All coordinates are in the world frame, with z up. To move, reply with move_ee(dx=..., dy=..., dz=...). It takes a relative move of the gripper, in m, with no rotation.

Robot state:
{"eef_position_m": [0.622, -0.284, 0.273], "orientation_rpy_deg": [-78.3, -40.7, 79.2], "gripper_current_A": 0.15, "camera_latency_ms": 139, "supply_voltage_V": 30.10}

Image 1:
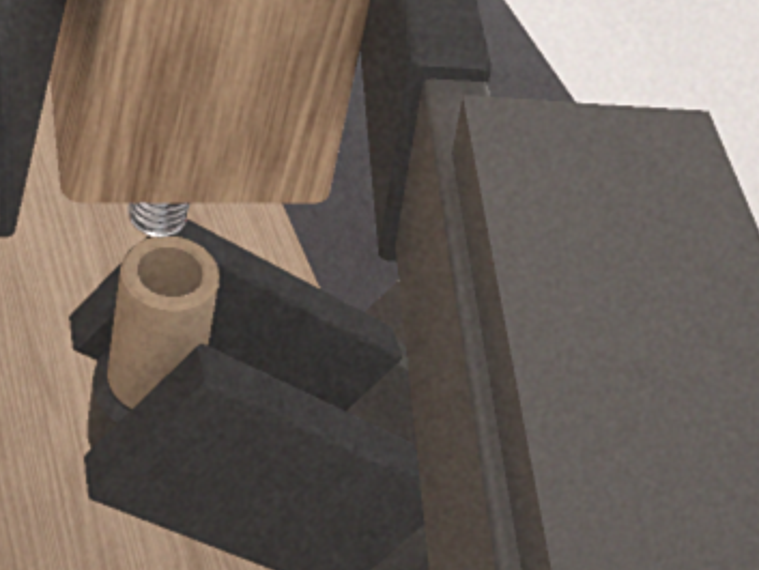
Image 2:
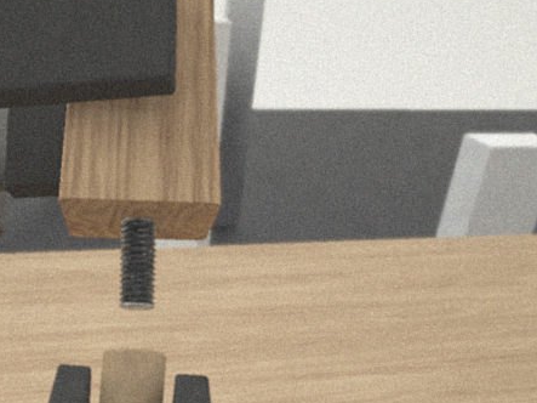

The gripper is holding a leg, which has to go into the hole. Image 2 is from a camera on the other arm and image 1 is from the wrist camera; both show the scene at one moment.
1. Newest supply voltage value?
30.10 V
